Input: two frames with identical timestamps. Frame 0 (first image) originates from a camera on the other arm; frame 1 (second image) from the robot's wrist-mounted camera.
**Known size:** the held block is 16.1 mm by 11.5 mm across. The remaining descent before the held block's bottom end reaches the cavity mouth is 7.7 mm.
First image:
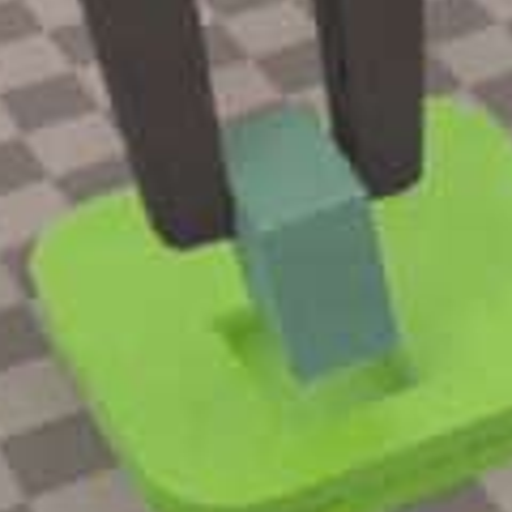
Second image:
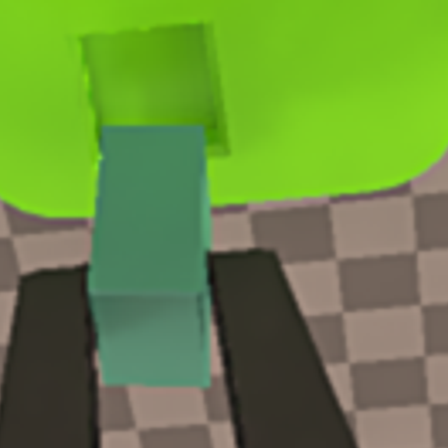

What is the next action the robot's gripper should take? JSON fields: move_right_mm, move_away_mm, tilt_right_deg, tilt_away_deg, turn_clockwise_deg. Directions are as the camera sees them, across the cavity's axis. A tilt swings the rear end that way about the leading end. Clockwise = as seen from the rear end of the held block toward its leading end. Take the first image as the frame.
{"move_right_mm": -1.3, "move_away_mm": 4.0, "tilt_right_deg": 4, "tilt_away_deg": 5, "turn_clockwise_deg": -3}
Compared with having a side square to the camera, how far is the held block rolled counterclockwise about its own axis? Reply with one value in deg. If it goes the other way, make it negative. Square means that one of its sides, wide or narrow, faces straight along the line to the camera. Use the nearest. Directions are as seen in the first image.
+11.3
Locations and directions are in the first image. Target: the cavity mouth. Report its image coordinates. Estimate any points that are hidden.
[314, 350]
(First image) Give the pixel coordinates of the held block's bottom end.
[322, 318]
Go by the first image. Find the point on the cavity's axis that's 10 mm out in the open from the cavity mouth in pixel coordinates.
[303, 279]
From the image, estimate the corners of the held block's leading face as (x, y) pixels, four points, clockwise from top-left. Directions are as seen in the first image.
[245, 291], [343, 252], [401, 346], [299, 388]
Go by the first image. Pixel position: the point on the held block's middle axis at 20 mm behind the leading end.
[286, 178]
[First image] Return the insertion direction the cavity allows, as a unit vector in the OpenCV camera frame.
[0.04, 0.71, 0.70]
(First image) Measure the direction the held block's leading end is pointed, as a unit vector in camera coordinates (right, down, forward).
[0.09, 0.64, 0.76]
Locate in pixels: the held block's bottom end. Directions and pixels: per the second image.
[158, 170]
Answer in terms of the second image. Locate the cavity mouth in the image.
[150, 97]
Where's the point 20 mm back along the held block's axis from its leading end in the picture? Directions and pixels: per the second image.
[151, 323]
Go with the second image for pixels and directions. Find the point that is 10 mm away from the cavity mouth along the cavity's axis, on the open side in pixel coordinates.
[153, 159]
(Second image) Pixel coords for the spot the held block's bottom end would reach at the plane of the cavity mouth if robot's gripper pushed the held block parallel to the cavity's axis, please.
[155, 123]
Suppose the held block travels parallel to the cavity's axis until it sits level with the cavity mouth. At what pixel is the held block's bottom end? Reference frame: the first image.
[330, 372]
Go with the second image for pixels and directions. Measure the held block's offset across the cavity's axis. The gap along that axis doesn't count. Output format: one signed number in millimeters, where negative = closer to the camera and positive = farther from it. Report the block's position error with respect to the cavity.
4.2
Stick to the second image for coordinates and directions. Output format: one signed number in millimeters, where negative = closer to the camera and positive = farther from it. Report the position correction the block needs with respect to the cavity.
-4.2
